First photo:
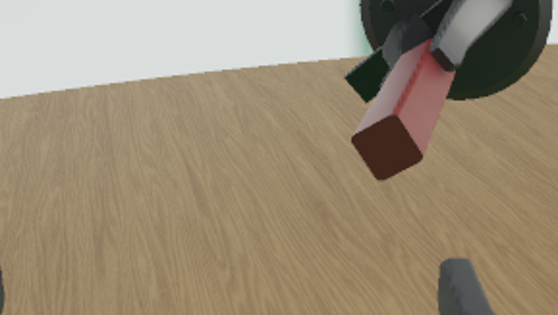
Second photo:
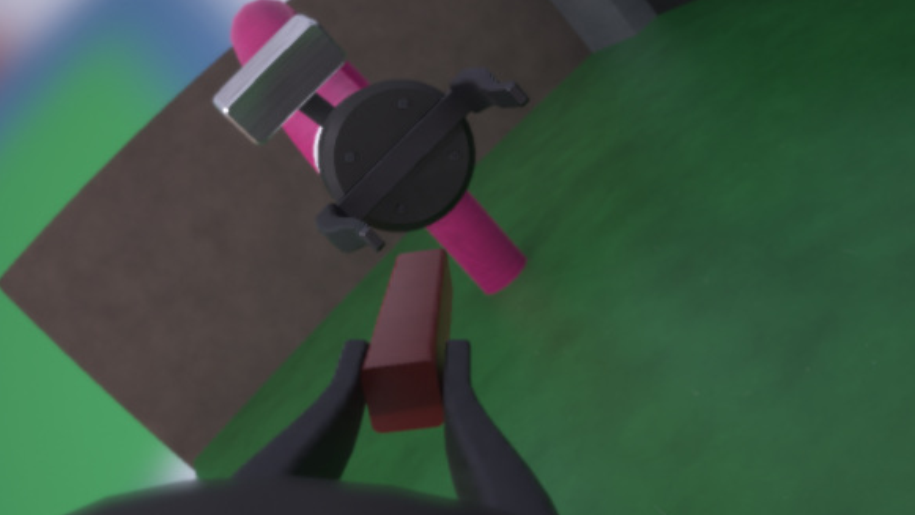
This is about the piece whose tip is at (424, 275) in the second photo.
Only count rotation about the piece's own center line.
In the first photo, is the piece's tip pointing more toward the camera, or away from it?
Toward

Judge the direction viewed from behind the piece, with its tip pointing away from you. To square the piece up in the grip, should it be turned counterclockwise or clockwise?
Clockwise

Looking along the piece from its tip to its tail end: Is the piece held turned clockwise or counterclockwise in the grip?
Clockwise

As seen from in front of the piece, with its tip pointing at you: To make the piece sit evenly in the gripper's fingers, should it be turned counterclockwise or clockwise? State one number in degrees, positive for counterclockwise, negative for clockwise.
8

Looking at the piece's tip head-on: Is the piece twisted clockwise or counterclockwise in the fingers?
Clockwise
